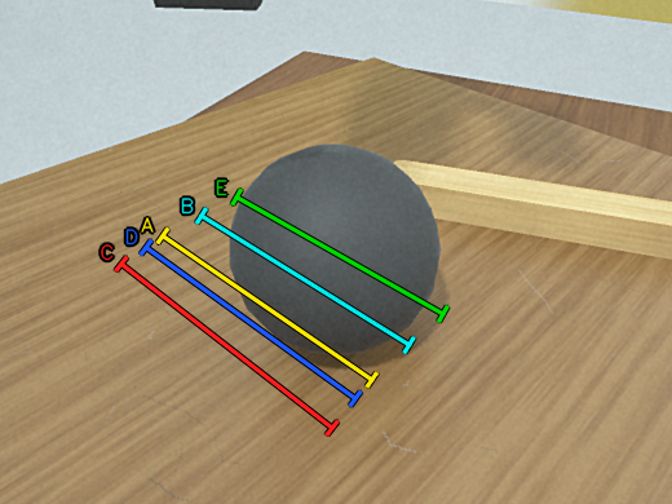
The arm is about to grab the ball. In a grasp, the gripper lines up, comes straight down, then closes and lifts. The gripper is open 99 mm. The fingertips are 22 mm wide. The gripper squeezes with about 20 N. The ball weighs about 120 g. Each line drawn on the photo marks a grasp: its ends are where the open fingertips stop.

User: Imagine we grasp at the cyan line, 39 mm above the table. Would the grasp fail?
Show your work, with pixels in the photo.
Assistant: Open fingertips: (201, 215) and (409, 344)
Way in: clear.
The fingers overlap it by 32 mm from their tips.
Width at the pads: 68 mm
Once gripped, the pads press on it about 20° from head-on.
Weight: about 120 g
Center of mass: (337, 252), 20 mm horizontally from the middle of where it's gripped
The pads can hold that.
Answer: No.
